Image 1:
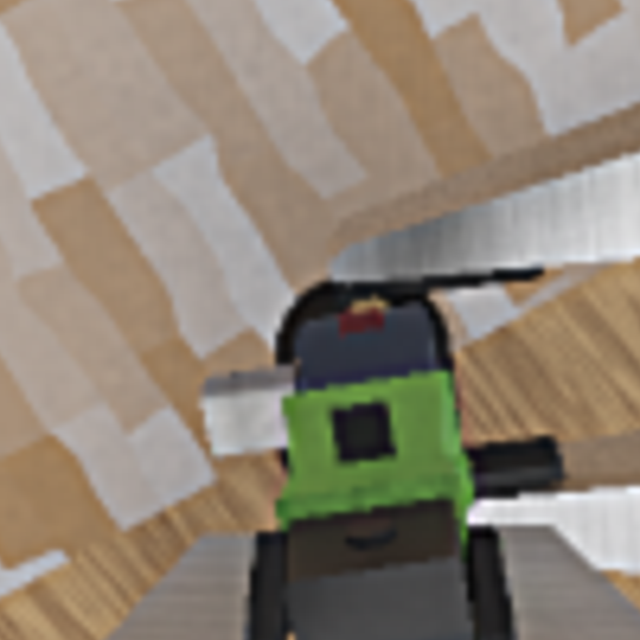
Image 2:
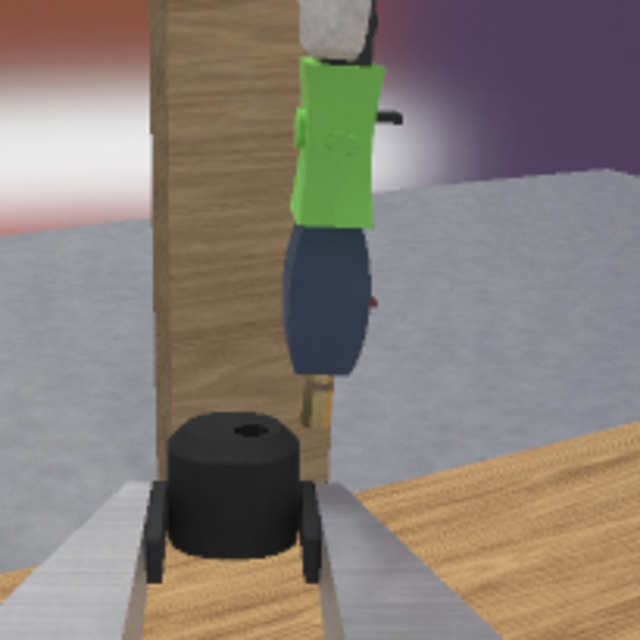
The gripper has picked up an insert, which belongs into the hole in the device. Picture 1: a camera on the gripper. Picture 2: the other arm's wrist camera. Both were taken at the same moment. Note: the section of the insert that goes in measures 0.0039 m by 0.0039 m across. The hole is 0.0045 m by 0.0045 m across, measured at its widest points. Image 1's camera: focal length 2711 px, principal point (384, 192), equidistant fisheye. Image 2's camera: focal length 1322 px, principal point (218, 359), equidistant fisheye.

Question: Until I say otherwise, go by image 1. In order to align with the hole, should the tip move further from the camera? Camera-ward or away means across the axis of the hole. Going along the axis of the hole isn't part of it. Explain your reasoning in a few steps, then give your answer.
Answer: Image 1: tip at (370, 321), hole at (388, 408)
Image 2: tip at (315, 424), hole at (251, 430)
Let g be the gap along the axis, d the offset away from image 1's camera, and s the offset to the right in image 1
s ≈ -1.1 mm
In image 1 it looks -7.3 mm out along the axis: 0.41 g + 0.91 d + 0.01 s = -7.3
In image 2 it looks 0.8 mm out along the axis: 0.94 g + 0.02 d - 0.33 s = 0.8
Solving: g = 0.6 mm, d = -8.3 mm
Final answer: yes

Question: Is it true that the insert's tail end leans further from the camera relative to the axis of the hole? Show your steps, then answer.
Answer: If it were straight, the insert would be seen about 22° from end-on
It's seen about 19° from end-on
Its tail end leans 22 - 19 = 3° nearer to the camera, so its tip points further from the camera
Final answer: no
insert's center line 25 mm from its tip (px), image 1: (374, 429)
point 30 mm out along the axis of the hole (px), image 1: (398, 570)
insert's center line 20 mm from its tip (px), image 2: (326, 276)
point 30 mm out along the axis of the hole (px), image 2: (252, 204)
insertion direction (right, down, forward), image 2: [0.01, 0.96, 0.28]
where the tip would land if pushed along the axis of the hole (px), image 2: (315, 429)
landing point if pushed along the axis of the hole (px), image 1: (370, 318)

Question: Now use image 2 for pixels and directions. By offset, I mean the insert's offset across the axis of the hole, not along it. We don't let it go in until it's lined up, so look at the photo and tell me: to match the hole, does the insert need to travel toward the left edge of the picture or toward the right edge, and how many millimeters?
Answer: Toward the left edge, 8.4 mm

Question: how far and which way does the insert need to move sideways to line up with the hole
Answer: 8.4 mm left

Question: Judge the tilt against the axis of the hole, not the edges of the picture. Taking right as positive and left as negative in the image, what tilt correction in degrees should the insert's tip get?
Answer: 3°

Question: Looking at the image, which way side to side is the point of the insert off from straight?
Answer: Left
